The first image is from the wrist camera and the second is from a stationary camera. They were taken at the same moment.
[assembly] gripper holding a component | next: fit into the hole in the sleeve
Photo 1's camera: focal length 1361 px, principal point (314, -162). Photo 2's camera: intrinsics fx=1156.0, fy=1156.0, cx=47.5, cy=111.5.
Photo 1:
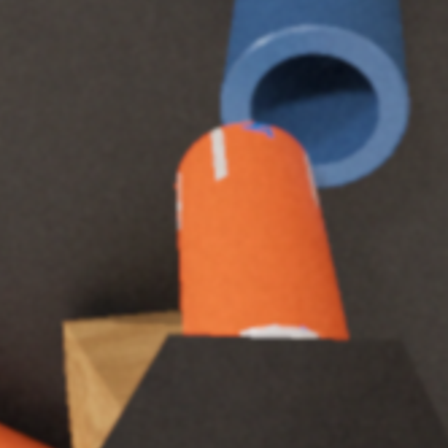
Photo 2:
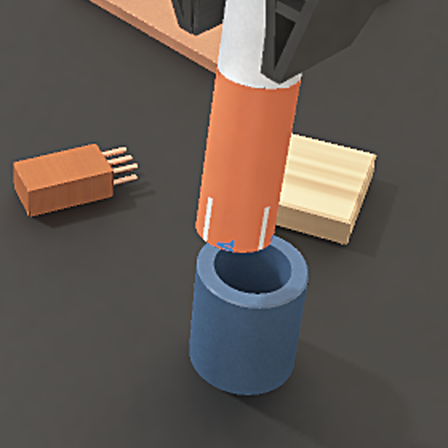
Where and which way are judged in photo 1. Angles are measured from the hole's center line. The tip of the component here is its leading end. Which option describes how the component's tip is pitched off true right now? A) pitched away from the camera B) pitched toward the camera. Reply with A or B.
A

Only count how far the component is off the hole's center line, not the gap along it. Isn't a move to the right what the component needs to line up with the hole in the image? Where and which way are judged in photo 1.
Yes

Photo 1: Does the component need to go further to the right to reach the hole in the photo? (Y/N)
Y

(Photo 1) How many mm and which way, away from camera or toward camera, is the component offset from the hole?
1 mm away from the camera.

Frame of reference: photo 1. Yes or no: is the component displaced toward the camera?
No

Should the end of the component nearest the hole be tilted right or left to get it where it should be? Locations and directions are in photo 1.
right

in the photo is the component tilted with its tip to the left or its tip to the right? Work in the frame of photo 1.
left

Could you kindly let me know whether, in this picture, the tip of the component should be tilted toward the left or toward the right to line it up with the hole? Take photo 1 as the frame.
The tip should be tilted toward the right.
